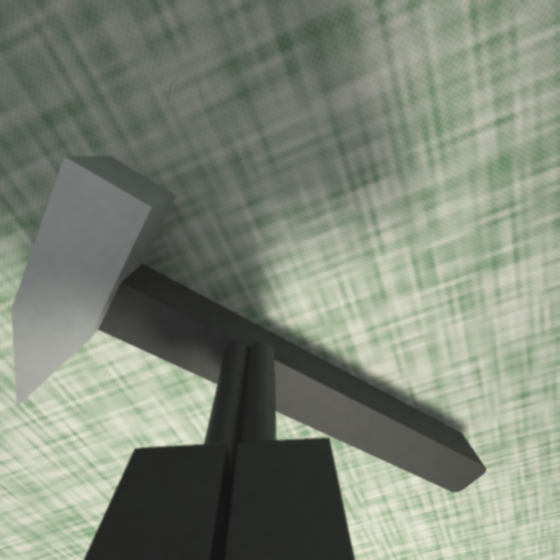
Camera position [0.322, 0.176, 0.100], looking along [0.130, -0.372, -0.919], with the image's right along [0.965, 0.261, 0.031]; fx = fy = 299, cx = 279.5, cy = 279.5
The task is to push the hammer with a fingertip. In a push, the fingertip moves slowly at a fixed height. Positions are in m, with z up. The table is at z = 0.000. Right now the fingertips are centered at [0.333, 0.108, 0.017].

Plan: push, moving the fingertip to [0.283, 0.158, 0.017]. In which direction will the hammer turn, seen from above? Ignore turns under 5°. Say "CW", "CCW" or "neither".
CCW

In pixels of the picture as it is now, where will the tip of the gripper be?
[105, 181]

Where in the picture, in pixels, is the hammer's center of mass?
[119, 291]

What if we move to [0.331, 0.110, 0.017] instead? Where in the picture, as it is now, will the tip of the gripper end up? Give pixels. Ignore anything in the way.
[246, 362]

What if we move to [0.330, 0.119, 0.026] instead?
[247, 357]
